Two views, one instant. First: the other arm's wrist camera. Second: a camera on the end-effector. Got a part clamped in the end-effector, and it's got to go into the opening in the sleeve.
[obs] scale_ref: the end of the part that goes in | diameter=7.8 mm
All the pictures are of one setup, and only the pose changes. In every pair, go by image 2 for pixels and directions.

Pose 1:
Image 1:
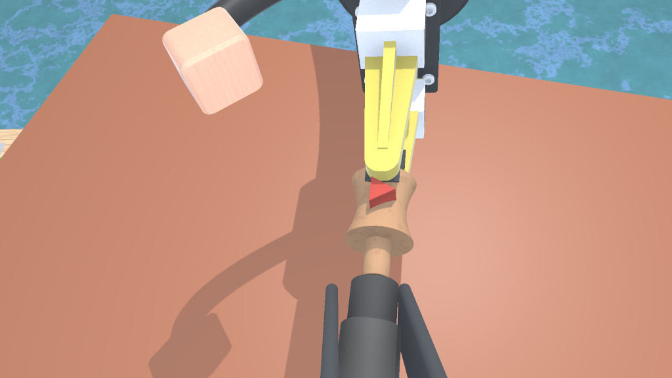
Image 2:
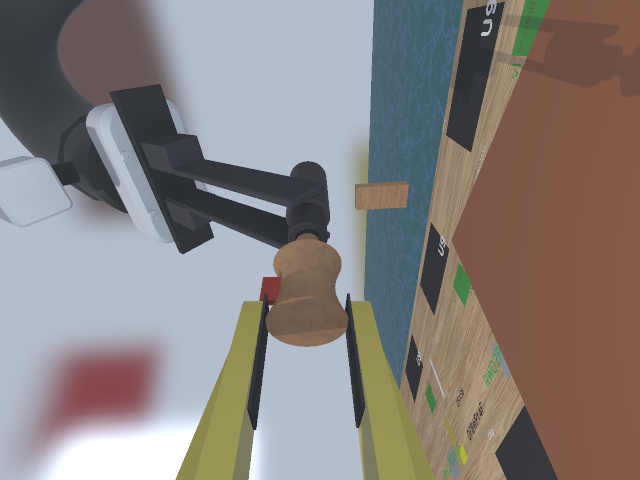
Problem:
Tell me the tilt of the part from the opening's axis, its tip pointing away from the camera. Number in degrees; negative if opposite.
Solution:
0
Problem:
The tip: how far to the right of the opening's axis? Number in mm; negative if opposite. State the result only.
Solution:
0.0
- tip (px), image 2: (307, 241)
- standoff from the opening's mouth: 1.4 mm

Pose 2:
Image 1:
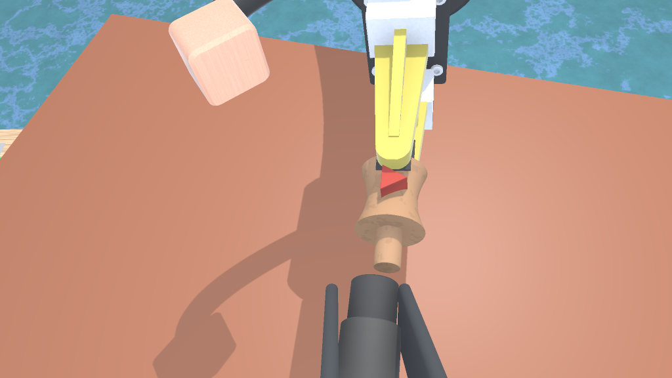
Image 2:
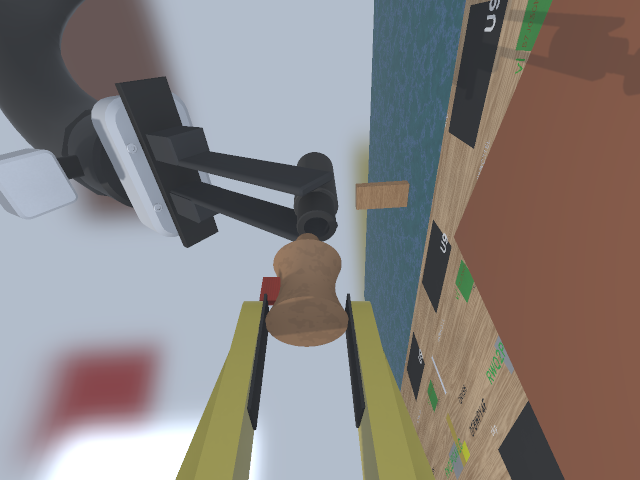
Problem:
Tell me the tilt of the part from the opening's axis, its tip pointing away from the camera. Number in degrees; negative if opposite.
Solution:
0
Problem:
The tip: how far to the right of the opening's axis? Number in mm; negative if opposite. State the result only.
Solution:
-3.1
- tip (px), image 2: (307, 241)
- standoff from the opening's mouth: 3.5 mm
